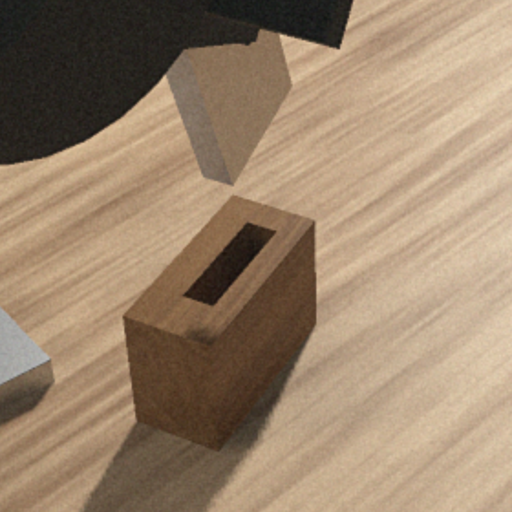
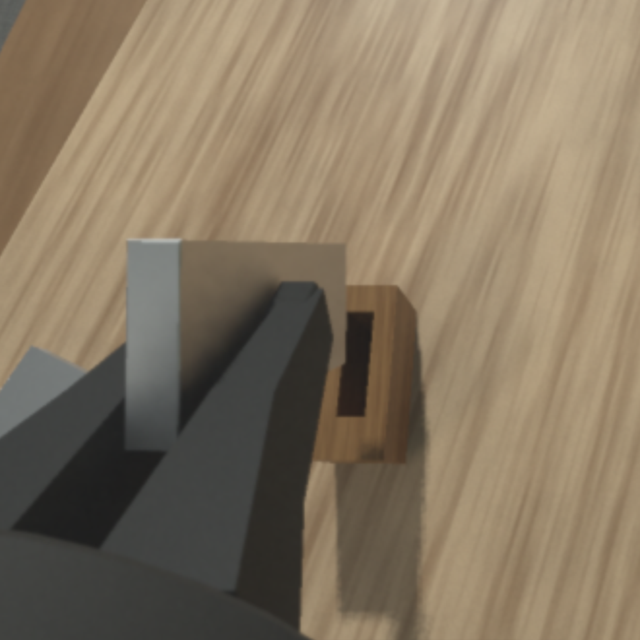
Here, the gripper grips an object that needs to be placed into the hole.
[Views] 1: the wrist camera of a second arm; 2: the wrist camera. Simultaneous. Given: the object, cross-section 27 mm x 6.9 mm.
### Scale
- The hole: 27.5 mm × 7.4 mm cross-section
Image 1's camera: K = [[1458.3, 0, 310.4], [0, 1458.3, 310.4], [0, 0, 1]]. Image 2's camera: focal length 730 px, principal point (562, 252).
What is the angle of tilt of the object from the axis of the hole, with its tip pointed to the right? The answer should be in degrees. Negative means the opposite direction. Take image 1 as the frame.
10
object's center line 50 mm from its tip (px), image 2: (233, 326)
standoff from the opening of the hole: 28 mm
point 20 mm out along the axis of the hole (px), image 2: (334, 348)
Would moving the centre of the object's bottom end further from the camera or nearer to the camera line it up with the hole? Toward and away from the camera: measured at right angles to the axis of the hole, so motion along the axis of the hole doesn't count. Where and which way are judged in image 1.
nearer
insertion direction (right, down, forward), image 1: [0.01, 0.75, 0.66]
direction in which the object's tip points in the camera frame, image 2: [-0.01, 0.00, 1.00]
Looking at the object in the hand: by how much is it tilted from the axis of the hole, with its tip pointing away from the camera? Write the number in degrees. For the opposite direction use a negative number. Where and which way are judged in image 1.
15
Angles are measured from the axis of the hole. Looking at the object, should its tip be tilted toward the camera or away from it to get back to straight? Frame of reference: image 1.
toward
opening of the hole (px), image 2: (355, 362)
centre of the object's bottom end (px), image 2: (331, 303)
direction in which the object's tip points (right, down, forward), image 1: [0.16, 0.53, 0.83]
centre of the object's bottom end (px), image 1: (248, 131)
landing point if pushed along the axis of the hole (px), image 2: (360, 328)
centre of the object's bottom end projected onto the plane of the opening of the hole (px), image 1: (253, 239)
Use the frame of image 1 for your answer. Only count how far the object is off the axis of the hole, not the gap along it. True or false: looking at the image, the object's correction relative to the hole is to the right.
False
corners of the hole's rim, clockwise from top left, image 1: (247, 221), (277, 231), (213, 306), (182, 296)
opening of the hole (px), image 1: (230, 262)
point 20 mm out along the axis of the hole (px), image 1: (226, 186)
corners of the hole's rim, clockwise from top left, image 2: (346, 310), (374, 311), (365, 417), (335, 416)
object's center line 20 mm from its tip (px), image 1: (228, 65)
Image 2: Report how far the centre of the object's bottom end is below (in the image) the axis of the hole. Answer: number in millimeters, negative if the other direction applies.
-9
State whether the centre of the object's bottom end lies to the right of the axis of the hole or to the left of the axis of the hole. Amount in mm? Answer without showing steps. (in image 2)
right, 1 mm
